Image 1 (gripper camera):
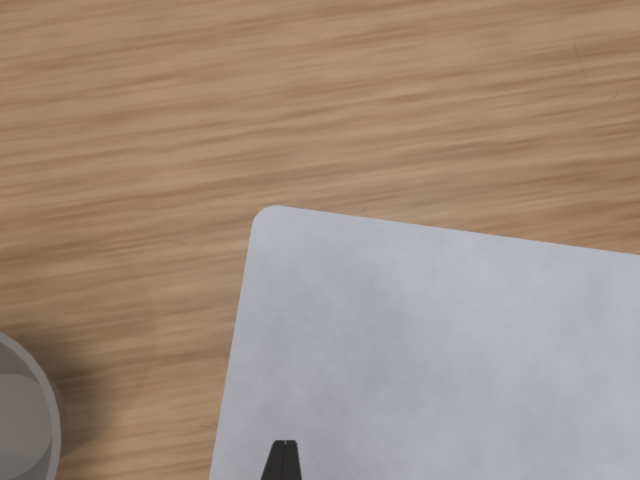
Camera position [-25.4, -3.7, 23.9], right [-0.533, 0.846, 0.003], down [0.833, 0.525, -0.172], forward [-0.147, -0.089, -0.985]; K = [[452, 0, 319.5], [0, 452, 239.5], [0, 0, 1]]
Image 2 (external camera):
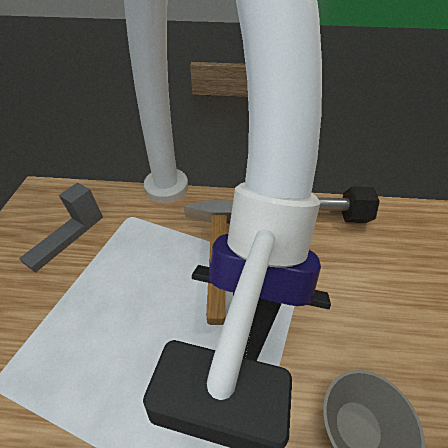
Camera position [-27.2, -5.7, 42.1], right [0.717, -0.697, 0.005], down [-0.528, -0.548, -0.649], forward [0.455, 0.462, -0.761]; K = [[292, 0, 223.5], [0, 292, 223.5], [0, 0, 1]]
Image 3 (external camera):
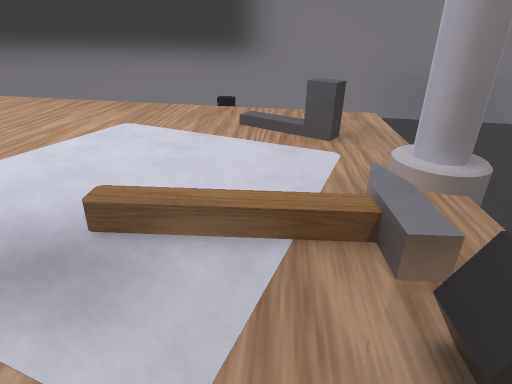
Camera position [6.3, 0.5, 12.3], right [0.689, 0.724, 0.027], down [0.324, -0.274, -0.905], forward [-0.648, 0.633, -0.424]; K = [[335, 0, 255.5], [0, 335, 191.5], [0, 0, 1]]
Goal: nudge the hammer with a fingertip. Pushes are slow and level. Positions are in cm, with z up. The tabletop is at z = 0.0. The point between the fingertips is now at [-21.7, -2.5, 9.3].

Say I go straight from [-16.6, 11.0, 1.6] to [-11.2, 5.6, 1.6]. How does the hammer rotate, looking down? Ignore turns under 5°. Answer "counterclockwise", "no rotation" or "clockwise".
counterclockwise
